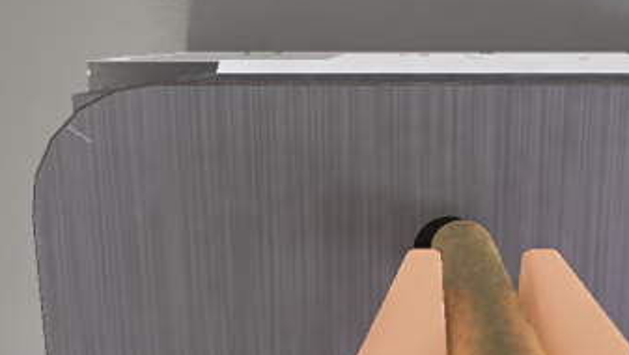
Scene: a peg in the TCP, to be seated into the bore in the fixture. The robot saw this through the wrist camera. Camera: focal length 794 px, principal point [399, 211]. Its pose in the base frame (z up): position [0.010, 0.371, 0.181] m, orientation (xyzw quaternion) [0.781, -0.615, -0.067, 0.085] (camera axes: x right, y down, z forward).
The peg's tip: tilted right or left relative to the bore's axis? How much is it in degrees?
0°
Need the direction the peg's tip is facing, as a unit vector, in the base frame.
[0.00, 0.00, -1.00]
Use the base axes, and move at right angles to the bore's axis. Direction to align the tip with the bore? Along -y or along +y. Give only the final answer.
+y
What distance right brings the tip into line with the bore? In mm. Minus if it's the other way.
-1.6
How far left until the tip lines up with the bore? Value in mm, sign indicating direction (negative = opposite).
1.6
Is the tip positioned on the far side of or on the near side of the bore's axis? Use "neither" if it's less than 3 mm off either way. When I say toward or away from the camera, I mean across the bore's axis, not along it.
neither
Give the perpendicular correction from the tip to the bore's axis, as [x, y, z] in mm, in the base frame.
[-1.4, 1.1, 0.0]
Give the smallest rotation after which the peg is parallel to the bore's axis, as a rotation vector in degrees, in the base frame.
[0, 0, 0]
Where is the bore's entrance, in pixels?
[448, 251]
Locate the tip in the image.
[461, 249]
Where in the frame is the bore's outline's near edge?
[439, 217]
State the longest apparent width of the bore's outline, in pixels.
72 px
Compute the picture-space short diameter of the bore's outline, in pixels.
69 px
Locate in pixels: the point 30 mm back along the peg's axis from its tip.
[488, 341]
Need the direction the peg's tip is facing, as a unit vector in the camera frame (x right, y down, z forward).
[0.00, -0.21, 0.98]
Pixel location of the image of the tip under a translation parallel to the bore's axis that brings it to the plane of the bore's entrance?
[459, 242]
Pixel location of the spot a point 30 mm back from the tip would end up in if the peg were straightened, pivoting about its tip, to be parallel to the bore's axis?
[488, 341]
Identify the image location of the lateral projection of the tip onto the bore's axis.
[450, 257]
